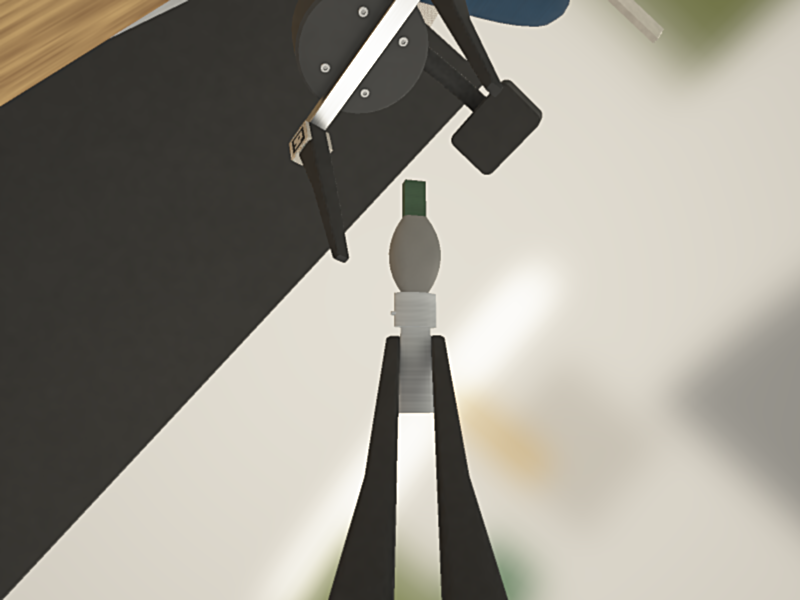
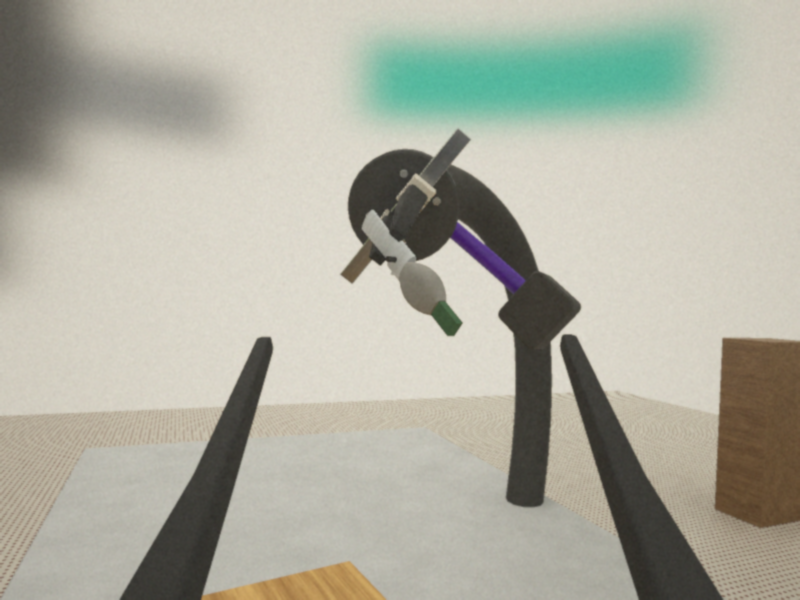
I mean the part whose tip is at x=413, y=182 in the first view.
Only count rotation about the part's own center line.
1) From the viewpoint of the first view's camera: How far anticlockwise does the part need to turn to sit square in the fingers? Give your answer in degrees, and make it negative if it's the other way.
16.3
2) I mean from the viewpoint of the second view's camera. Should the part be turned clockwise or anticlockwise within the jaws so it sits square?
clockwise
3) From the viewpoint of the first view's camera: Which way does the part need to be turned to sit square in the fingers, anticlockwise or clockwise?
anticlockwise
